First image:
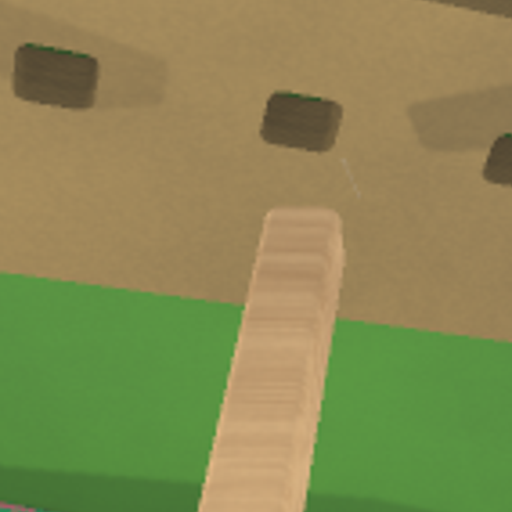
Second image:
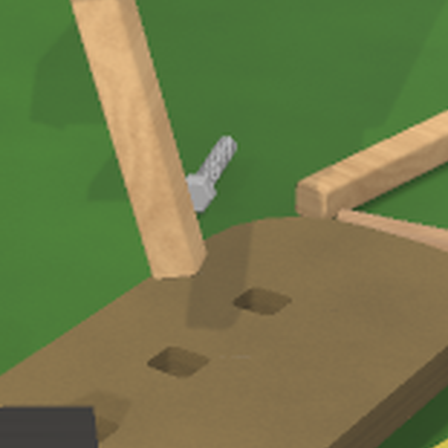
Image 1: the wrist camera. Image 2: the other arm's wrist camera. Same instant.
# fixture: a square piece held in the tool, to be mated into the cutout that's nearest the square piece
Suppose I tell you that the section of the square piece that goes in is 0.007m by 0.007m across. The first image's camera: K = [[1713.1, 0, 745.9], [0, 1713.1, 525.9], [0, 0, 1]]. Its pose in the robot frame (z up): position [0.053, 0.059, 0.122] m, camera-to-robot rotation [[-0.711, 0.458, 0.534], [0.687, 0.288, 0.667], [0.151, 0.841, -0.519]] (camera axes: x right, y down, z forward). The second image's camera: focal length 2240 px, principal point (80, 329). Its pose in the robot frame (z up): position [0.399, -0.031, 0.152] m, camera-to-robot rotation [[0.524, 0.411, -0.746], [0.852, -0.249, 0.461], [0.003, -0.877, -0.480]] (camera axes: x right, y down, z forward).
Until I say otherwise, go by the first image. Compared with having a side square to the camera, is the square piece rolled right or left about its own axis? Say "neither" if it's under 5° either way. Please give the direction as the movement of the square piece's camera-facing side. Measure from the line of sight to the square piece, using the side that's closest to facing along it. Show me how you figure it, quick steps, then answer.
Across its tip, its midline runs from (274, 235) to (337, 236)
Square to the camera, that would run from (274, 228) to (337, 243)
So it's rolled about 15° left
Answer: Left
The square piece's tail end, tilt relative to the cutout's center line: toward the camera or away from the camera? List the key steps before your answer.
Tip at (306, 236)
30 mm back along its center line: (268, 431)
If it were straight, that would be at (312, 490)
The difference has a component of 48.6 px toward the camera
At about 6.57 px/mm, that's 48.6 / 6.57 = 7.4 mm
Its tail end leans asin(7.4 / 30) = 14° that way, so its tip points away from the camera
Answer: Toward
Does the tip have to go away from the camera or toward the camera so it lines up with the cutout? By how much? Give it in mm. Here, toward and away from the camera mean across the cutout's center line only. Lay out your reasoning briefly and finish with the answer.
The first image: tip at (306, 236), cutout at (301, 122)
The second image: tip at (180, 267), cutout at (178, 361)
Let g be the gap along the axis, d the offset away from the first image's camera, and s the offset to the right in the first image
s ≈ 0.2 mm
In the first image it looks 10.8 mm out along the axis: 0.7 g + 0.71 d = 10.8
In the second image it looks 13.7 mm out along the axis: 0.87 g - 0.18 d + 0.46 s = 13.7
Solving: g = 15.6 mm, d = -0.2 mm
Answer: 0.2 mm away
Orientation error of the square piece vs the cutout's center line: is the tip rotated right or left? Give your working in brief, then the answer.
Tip at (306, 236)
30 mm back along its center line: (268, 431)
If it were straight, that would be at (312, 490)
The difference has a component of 42.0 px left
At about 11.88 px/mm, that's 42.0 / 11.88 = 3.5 mm
Its tail end leans asin(3.5 / 30) = 7° that way, so its tip points right
Answer: Right
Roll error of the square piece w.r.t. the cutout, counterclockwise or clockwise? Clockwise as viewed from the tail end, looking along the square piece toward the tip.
Counterclockwise
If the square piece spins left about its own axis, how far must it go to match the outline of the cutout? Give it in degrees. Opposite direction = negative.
-18
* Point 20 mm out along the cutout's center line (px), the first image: (305, 271)
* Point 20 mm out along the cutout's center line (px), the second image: (181, 240)
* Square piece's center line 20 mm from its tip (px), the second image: (145, 145)
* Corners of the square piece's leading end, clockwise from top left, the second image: (166, 258), (205, 254), (195, 276), (155, 280)
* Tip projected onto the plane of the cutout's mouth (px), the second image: (178, 361)
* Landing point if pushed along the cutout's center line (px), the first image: (303, 121)
